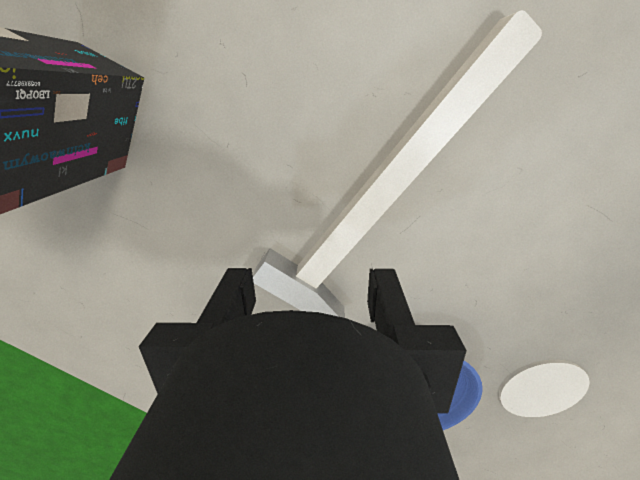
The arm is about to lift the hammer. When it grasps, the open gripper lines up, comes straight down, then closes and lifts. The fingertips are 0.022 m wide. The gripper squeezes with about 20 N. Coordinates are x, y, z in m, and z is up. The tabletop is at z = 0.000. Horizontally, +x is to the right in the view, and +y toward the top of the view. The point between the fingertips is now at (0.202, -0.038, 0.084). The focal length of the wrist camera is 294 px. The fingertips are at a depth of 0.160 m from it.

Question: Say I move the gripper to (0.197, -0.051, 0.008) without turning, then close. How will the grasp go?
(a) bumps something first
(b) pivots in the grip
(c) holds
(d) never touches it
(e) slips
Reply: a

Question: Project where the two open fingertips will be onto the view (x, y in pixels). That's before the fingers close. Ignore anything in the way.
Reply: (270, 242) and (348, 242)

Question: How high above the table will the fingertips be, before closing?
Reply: 0.008 m

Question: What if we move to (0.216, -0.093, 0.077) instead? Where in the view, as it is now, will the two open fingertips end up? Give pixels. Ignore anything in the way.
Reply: (285, 348) and (381, 349)

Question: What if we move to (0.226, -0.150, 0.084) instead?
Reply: (301, 413) and (389, 415)

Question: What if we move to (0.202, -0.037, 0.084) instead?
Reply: (254, 283) and (368, 284)

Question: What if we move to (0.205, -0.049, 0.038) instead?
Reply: (273, 258) and (362, 258)

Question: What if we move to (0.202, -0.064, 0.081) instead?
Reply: (259, 316) and (364, 317)

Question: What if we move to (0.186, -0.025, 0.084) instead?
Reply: (221, 263) and (338, 264)

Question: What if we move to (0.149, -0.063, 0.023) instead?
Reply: (207, 264) and (287, 264)

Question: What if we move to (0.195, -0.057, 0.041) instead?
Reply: (260, 270) and (348, 271)
